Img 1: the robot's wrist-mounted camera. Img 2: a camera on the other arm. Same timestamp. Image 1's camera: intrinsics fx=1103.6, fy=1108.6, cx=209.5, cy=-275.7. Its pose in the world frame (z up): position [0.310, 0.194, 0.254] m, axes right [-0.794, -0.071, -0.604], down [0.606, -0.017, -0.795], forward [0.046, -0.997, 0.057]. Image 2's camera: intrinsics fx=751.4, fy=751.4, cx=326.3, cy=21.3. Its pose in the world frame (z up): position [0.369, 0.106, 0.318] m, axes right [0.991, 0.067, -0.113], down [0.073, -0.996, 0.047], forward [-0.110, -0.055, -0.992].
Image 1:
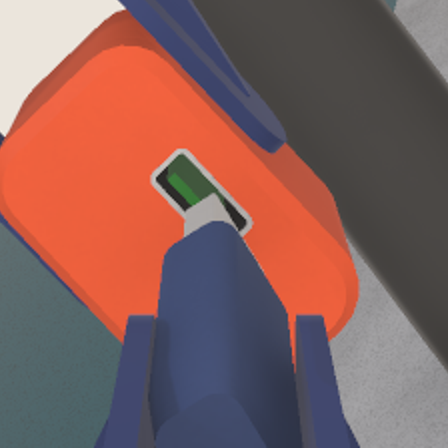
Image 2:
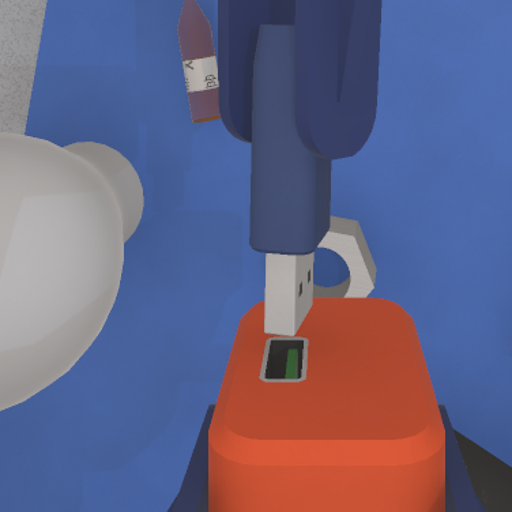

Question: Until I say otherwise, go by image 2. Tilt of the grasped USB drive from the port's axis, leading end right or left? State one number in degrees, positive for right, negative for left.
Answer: -1

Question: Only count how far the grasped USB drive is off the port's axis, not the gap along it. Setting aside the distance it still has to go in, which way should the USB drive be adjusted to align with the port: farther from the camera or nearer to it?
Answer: Nearer

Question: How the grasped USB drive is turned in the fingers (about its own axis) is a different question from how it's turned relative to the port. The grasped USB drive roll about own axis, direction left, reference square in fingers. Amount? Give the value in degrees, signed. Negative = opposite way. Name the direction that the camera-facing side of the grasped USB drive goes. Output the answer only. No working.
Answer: -32

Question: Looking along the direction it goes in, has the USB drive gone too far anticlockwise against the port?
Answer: No

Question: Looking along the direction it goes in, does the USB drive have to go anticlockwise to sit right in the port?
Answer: Yes
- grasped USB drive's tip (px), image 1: (225,242)
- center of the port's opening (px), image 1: (201,200)
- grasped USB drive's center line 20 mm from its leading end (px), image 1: (225,326)
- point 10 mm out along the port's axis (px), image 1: (201,234)
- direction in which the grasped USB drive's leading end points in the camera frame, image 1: [0.01, 0.02, 1.00]
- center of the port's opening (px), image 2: (285,358)
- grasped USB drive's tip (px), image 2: (289,319)
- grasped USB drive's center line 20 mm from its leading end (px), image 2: (292,185)
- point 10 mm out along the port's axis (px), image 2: (285,288)
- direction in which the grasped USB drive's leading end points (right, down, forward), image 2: [-0.02, 1.00, 0.01]
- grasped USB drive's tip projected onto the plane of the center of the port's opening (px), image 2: (289,344)
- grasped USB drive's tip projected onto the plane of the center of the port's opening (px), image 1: (224,229)

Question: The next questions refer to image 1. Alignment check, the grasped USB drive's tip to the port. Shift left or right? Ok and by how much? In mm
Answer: 3 mm left

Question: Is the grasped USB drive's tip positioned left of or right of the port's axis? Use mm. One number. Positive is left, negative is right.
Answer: -3
